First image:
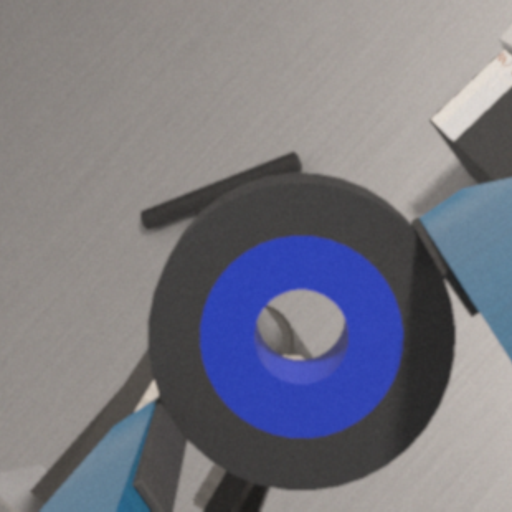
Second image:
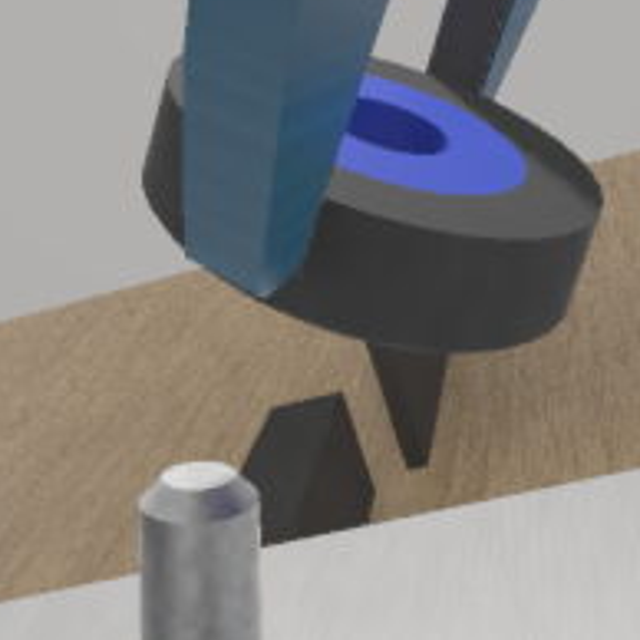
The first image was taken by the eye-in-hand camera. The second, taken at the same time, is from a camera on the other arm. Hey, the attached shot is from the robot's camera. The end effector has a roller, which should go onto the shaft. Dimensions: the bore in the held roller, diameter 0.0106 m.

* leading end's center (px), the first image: [300, 315]
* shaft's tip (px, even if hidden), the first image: [221, 306]
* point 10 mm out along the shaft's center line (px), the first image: [209, 294]
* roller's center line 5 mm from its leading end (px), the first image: [301, 327]
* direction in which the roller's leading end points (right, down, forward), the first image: [0.02, -0.01, 1.00]
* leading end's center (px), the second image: [352, 228]
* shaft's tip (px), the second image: [198, 475]
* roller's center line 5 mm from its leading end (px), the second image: [369, 171]
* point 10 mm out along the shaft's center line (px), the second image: [196, 338]
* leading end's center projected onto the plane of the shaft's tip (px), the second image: [360, 454]
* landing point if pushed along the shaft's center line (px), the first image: [311, 333]
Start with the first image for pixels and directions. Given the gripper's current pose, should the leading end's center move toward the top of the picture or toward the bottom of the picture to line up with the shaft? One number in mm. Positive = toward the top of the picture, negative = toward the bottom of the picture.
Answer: 4
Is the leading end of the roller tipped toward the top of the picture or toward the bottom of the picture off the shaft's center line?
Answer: up
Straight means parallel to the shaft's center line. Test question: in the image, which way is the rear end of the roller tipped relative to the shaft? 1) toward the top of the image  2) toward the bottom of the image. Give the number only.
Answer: 2
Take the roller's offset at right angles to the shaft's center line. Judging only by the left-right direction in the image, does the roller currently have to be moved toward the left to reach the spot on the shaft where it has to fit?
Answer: Yes
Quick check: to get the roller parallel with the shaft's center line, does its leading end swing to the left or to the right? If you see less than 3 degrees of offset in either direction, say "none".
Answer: right
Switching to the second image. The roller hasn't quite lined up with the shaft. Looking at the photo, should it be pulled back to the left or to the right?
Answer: It should be pulled back to the left.
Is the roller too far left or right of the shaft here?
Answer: right
